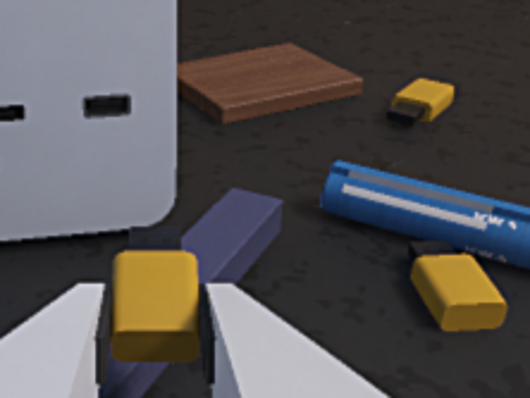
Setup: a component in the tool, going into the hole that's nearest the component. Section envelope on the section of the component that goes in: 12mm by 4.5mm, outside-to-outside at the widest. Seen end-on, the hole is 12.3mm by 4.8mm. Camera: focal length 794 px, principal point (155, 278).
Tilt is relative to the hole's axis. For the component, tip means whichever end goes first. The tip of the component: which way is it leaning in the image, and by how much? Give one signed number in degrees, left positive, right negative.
-11.1°

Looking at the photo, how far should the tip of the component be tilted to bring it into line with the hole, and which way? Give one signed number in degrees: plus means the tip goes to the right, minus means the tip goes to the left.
-11.1°

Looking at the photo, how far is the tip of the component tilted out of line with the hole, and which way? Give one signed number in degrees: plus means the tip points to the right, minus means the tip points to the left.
11.1°

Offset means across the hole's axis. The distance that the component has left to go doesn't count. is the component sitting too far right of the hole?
yes

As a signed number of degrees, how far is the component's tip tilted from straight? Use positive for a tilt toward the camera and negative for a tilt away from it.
+4.6°

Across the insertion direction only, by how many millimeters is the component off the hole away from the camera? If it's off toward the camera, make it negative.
+7.1 mm

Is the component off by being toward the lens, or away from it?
Away from the lens, 7.1 mm.
